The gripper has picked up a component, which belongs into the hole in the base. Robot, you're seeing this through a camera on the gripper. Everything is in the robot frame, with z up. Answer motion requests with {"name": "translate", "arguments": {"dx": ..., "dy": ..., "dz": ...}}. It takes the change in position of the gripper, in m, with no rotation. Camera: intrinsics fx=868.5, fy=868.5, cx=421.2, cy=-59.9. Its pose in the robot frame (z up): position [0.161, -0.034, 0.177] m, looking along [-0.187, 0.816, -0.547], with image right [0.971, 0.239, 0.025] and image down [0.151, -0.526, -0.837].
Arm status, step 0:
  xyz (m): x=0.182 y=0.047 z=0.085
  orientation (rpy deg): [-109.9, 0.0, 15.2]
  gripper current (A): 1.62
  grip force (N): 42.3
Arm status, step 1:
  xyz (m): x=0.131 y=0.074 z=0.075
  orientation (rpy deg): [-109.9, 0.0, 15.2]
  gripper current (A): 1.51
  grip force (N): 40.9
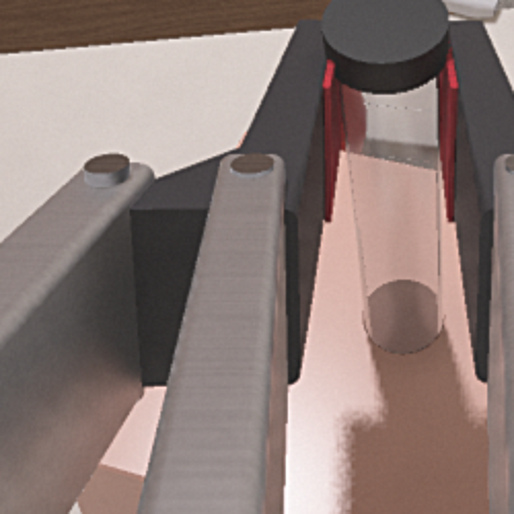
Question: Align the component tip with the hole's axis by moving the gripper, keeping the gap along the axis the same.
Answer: {"name": "translate", "arguments": {"dx": -0.001, "dy": 0.002, "dz": 0.000}}
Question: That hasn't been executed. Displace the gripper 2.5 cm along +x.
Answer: {"name": "translate", "arguments": {"dx": 0.025, "dy": 0.000, "dz": 0.000}}
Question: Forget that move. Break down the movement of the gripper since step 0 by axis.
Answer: x=-0.051 y=0.027 z=-0.010
